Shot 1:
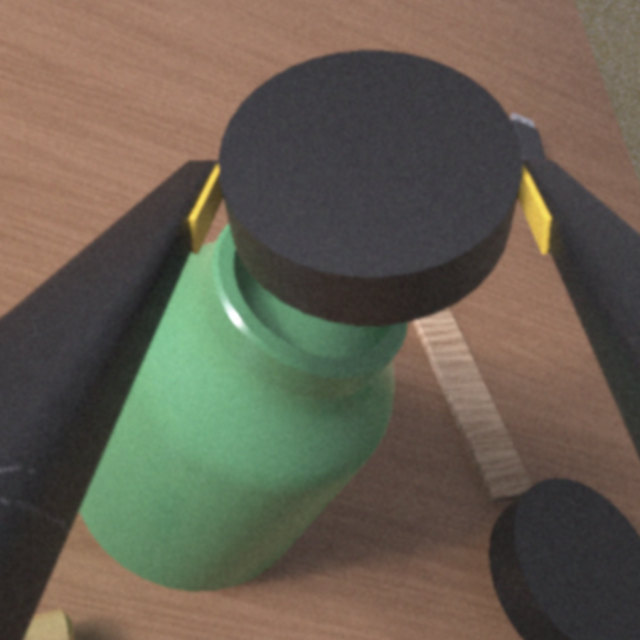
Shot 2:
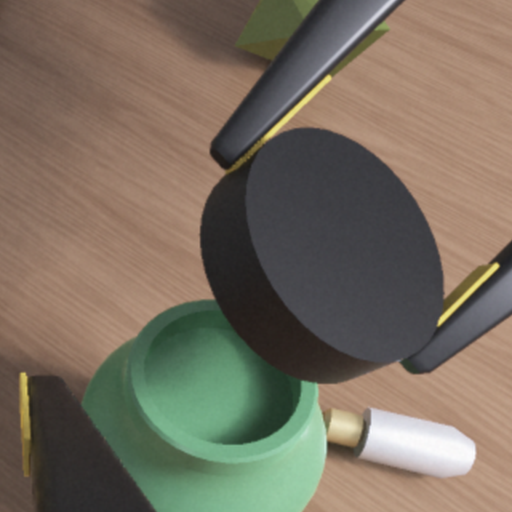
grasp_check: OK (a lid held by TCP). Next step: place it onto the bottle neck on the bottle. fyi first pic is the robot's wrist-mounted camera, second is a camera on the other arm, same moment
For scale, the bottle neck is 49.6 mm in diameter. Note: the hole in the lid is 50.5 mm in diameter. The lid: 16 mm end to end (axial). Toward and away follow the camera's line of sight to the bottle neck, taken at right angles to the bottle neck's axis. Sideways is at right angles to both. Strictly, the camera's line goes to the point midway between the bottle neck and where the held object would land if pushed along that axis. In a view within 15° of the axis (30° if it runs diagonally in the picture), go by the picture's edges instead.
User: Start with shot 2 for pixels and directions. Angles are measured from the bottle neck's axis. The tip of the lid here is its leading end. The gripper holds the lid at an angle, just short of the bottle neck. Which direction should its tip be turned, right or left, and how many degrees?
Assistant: Right, 27 degrees

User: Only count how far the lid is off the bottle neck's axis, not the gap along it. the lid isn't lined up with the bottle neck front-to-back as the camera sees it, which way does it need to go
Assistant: forward, toward the camera
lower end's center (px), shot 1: [370, 203]
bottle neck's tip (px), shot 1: [316, 281]
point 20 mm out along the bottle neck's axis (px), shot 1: [353, 225]
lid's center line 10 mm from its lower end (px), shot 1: [370, 169]
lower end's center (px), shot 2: [298, 270]
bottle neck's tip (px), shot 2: [222, 374]
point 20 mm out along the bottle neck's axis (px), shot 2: [238, 333]
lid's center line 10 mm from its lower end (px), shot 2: [330, 251]
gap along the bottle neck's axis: 3.7 cm
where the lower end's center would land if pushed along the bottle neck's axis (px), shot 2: [259, 354]
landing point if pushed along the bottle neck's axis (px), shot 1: [296, 314]

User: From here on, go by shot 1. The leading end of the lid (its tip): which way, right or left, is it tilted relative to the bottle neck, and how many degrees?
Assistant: Right, 20°

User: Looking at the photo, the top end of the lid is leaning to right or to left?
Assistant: left
